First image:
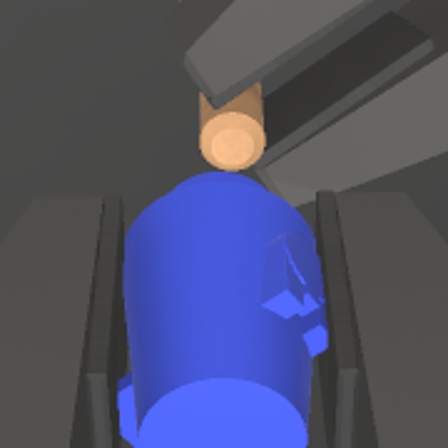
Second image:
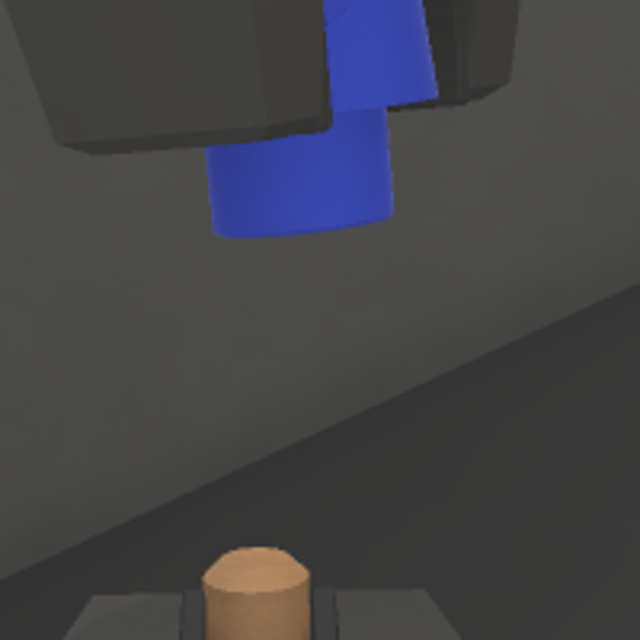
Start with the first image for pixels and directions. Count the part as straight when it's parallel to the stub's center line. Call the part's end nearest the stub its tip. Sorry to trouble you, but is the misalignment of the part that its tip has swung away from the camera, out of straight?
No
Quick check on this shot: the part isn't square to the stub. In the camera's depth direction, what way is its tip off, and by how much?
Toward the camera, 4°
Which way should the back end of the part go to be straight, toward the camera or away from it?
Toward the camera, by 4°.
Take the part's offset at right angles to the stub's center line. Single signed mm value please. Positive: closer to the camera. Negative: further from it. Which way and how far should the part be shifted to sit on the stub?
-4.2
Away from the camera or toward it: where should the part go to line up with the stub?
Away from it
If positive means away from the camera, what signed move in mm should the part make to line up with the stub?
+4.2 mm
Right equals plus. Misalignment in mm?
-1.8 mm
